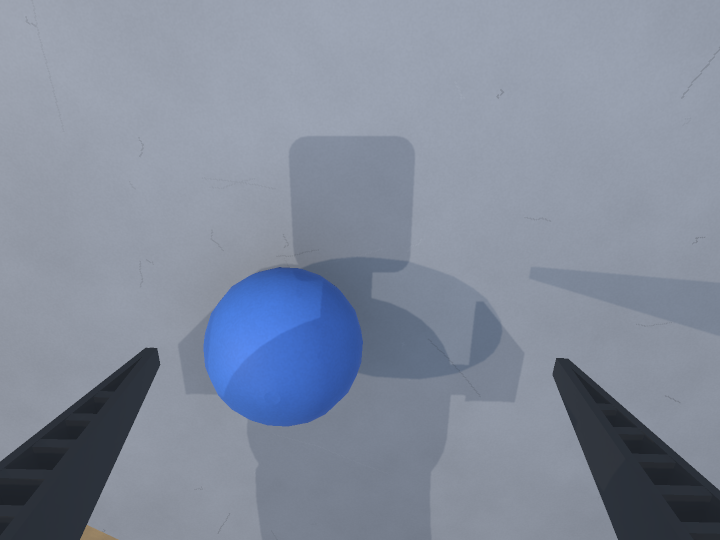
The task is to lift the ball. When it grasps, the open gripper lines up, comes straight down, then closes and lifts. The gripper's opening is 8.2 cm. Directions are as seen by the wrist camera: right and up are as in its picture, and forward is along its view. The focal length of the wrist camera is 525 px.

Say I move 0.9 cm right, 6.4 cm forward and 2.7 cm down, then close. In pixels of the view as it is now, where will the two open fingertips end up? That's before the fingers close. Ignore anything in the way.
(260, 407) and (509, 413)

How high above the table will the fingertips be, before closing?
3.0 cm

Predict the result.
A finger hits the ball on the way in.
